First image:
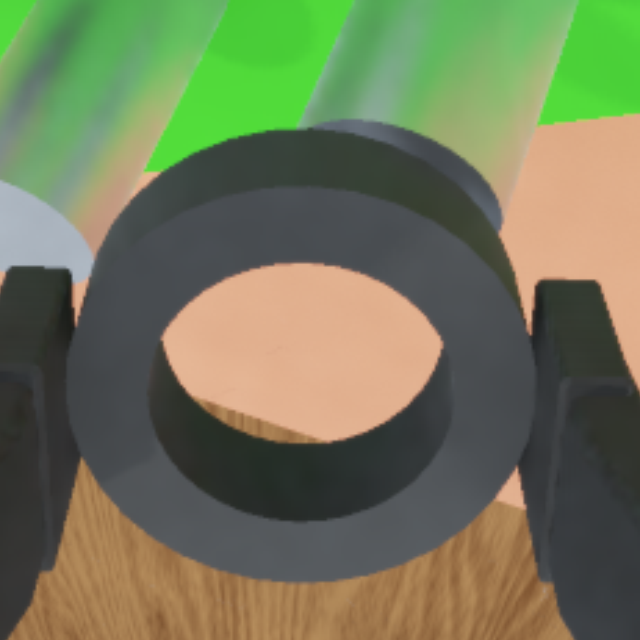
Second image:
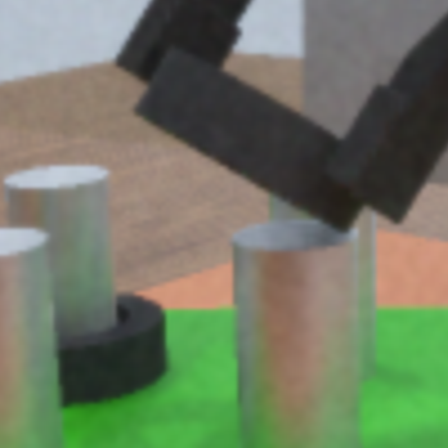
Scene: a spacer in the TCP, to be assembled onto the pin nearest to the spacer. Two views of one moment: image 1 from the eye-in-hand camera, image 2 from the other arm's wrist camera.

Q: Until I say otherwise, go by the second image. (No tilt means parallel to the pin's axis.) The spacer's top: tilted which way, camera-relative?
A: Away from the camera.

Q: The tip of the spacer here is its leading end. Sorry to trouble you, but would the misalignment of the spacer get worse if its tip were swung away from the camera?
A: No

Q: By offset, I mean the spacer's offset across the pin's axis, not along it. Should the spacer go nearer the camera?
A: No

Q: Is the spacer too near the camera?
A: Yes

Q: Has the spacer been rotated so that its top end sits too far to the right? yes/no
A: yes

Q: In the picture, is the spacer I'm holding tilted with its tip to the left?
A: Yes

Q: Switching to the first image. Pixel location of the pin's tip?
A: (391, 194)

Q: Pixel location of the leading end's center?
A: (302, 326)

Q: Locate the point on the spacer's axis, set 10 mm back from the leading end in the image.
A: (301, 383)

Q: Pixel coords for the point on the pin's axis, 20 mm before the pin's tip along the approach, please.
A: (322, 371)

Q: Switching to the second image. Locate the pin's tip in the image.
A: (294, 235)

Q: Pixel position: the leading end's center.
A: (239, 173)

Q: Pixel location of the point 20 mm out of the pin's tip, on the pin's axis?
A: (292, 120)

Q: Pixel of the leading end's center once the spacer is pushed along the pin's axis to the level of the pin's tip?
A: (241, 241)

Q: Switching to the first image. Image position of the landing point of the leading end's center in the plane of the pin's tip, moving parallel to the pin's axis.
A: (342, 229)
